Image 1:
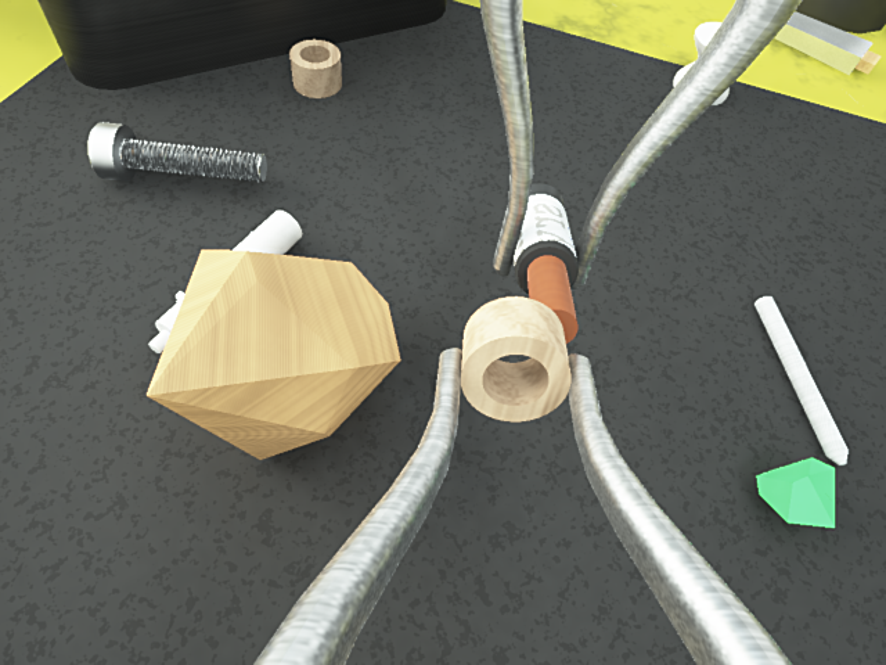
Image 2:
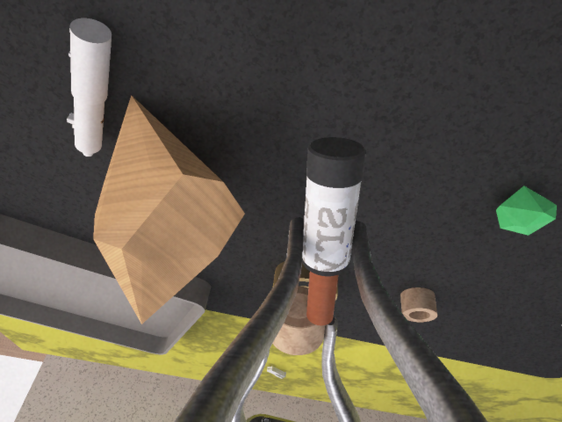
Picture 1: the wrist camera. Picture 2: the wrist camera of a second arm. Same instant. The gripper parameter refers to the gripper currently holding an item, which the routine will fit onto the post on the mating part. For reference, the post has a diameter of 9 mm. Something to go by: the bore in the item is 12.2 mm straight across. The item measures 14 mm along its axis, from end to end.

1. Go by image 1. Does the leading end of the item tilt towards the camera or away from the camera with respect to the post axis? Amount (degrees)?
0.0°
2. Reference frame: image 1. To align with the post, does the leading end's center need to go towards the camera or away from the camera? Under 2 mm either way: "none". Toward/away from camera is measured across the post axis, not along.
none
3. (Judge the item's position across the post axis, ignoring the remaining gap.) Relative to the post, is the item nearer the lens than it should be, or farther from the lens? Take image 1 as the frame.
Farther
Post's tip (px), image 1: (555, 328)
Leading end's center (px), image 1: (513, 338)
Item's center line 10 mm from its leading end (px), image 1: (514, 369)
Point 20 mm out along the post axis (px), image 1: (564, 393)
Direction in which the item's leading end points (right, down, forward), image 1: [0.07, -0.57, 0.82]
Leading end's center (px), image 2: (298, 305)
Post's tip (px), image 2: (319, 315)
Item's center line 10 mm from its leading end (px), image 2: (296, 325)
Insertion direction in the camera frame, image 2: [0.02, -0.86, -0.52]
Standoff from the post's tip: 0.2 mm
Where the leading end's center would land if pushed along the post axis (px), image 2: (298, 305)
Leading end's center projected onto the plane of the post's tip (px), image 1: (513, 338)
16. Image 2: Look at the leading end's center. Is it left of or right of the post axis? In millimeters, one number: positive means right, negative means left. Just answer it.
-7.7
